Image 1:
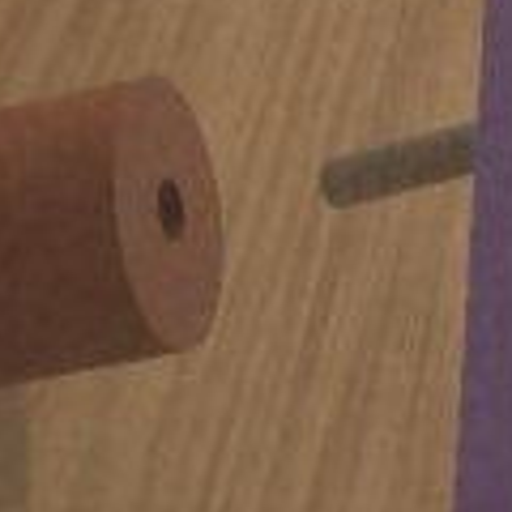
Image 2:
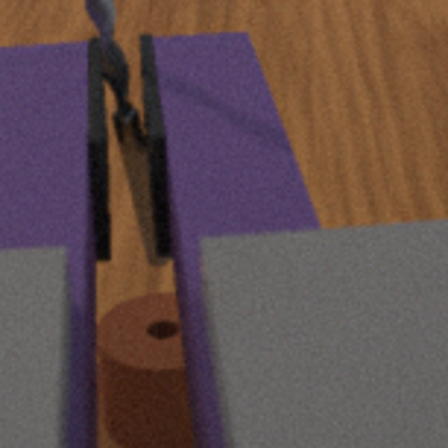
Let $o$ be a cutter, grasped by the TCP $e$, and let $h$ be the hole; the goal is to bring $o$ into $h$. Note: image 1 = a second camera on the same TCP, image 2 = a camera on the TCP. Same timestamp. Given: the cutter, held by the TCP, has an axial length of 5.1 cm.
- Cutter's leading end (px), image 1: [330, 184]
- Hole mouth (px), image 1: [171, 210]
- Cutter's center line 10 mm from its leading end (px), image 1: [463, 150]
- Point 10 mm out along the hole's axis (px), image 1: [312, 181]
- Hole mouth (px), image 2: [162, 329]
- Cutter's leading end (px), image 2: [159, 260]
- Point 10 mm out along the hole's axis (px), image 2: [160, 266]
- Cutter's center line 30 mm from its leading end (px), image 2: [112, 59]
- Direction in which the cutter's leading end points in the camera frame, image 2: [0.20, 0.85, 0.49]
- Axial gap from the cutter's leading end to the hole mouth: 11.3 mm
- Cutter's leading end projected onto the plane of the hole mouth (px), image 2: [162, 332]
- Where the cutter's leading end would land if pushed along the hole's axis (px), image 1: [169, 217]

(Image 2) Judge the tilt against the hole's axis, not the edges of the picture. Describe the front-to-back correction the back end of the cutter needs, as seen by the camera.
Leaning away from the camera

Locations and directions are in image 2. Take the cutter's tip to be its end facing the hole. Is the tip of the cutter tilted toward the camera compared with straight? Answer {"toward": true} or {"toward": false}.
{"toward": false}

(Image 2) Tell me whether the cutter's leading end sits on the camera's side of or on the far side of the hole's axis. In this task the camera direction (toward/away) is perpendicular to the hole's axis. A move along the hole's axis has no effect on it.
Camera's side

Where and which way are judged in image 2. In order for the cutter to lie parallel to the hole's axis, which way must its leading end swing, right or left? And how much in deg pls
Left, 9 degrees
